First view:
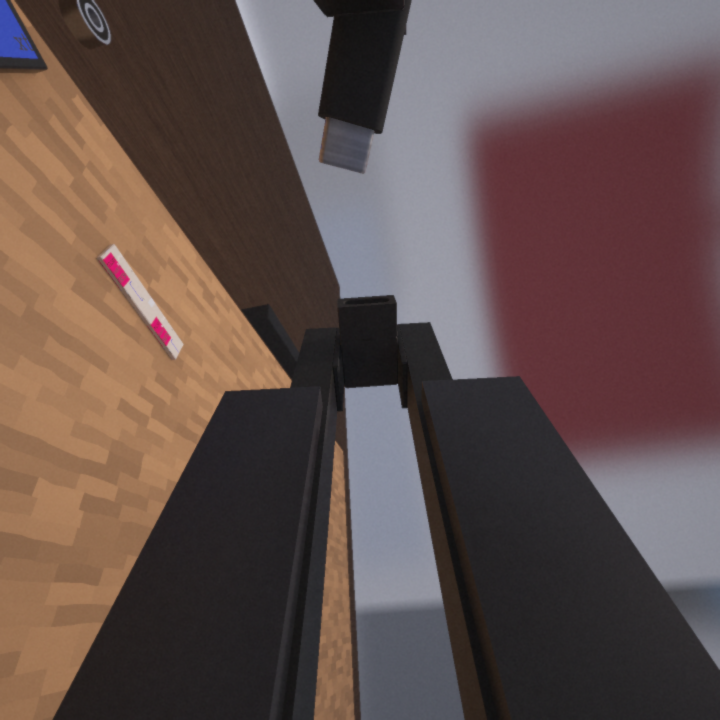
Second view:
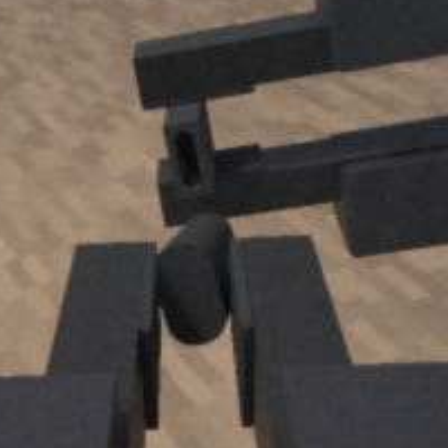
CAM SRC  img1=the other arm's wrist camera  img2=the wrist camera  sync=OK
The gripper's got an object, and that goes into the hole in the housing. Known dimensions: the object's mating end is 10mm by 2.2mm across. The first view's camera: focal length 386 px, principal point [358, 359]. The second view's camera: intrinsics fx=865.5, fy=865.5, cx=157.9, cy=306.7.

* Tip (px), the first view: [342, 168]
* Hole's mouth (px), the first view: [366, 300]
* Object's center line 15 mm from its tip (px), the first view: [358, 83]
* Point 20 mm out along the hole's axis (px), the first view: [361, 219]
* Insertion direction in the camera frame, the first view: [0.06, 0.89, 0.46]
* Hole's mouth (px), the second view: [188, 160]
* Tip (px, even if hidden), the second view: [220, 246]
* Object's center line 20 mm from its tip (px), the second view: [202, 273]
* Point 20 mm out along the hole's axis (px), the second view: [183, 203]
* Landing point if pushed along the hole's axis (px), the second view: [221, 173]
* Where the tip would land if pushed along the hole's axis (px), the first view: [352, 309]
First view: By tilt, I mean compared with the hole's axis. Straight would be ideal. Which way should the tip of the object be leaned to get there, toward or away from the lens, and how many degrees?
Away from the lens, 4°
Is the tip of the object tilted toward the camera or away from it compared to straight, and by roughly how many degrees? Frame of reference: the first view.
Toward the camera, 4°
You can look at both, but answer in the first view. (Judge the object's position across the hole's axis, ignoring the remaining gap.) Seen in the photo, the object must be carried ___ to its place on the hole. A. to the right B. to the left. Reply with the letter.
A
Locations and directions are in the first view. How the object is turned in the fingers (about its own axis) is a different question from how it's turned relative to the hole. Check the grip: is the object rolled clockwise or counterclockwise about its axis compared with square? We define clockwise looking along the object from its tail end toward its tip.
Counterclockwise
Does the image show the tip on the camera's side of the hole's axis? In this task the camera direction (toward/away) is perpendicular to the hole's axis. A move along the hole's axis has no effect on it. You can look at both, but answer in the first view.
Yes
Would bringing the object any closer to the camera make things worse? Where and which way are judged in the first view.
Yes
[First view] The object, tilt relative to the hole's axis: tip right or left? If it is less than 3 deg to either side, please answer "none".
Left
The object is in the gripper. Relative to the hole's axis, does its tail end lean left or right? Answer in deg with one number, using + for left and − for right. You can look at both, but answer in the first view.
-17
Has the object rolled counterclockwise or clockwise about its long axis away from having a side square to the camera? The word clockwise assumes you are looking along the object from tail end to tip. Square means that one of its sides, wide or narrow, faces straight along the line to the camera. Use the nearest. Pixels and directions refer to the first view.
Counterclockwise
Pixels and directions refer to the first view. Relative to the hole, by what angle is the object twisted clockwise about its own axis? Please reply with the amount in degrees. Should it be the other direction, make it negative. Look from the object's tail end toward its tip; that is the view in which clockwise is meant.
-6
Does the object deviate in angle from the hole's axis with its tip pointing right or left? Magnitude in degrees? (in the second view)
8 deg right
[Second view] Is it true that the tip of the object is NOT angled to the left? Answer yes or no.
yes
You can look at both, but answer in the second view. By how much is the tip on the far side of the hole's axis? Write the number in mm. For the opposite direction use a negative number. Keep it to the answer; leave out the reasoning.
2.3
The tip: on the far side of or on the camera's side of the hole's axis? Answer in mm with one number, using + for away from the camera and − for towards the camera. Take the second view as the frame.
2.3
